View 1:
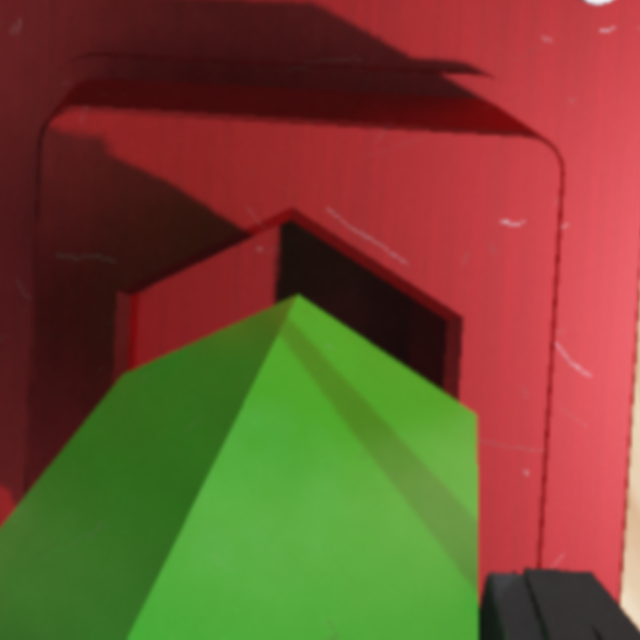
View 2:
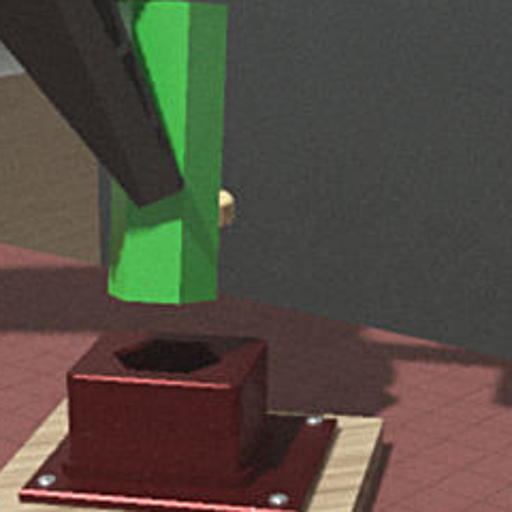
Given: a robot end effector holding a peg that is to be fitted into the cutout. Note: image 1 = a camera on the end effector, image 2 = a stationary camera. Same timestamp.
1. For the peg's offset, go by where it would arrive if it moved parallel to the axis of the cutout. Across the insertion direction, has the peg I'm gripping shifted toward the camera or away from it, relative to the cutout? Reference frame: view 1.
It has shifted away from the camera.
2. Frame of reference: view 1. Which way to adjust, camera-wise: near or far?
Near.
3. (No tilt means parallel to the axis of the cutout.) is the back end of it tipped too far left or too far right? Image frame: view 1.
left
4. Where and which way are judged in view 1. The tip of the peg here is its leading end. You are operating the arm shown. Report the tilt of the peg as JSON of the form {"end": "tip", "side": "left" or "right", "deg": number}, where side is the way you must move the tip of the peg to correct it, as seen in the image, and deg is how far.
{"end": "tip", "side": "left", "deg": 9}
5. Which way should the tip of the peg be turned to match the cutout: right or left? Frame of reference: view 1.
Left
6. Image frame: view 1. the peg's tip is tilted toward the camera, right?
no
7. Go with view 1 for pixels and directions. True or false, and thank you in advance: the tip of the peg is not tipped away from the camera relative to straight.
False
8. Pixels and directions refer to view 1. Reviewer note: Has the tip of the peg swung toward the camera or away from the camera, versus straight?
The tip has swung 2° away from the camera.
